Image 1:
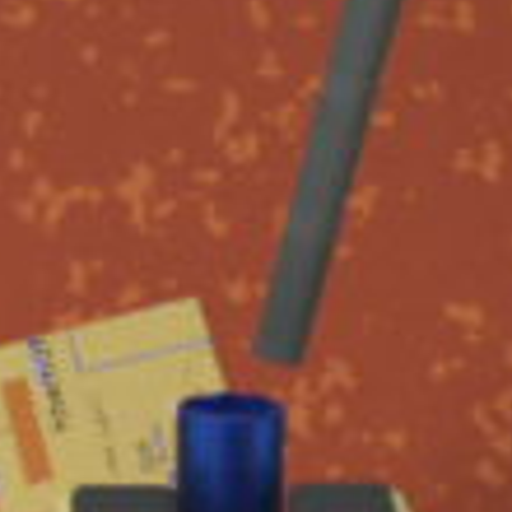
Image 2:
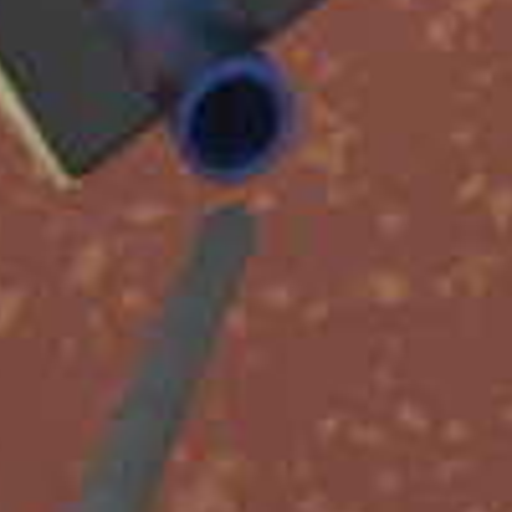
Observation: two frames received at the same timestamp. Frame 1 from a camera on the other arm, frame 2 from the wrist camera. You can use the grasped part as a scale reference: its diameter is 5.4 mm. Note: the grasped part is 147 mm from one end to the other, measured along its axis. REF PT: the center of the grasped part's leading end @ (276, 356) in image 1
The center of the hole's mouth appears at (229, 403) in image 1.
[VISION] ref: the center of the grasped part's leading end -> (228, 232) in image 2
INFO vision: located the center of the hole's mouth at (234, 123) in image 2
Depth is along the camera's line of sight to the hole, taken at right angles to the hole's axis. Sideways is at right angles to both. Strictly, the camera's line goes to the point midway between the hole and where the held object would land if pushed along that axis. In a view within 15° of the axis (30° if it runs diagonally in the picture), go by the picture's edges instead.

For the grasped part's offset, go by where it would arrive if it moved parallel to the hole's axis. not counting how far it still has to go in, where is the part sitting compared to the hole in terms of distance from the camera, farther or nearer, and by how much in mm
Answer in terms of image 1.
farther, 8 mm

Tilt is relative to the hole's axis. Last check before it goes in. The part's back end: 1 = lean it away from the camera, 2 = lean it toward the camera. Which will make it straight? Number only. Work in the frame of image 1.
1

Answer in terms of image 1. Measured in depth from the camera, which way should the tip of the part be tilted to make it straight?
Toward the camera

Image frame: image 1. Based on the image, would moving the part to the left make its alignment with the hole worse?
No

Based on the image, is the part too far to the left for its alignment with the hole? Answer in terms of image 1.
No

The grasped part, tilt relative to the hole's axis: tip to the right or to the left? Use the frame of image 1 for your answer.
Left

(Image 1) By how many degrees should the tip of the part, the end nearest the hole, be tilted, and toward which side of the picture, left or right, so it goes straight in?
13° to the right
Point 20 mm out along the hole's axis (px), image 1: (232, 198)
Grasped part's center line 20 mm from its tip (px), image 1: (327, 166)
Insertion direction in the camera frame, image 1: [0.00, 0.98, 0.22]
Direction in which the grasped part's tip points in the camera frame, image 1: [-0.22, 0.92, 0.33]
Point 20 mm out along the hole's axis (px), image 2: (264, 179)
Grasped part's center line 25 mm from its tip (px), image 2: (188, 323)
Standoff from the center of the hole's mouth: 3 mm
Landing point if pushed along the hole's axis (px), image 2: (223, 222)
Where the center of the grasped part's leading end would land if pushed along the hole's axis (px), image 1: (276, 386)

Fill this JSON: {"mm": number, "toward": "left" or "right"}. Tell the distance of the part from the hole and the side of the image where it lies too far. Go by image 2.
{"mm": 5, "toward": "left"}

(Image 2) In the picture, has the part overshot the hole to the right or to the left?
It has overshot to the left.
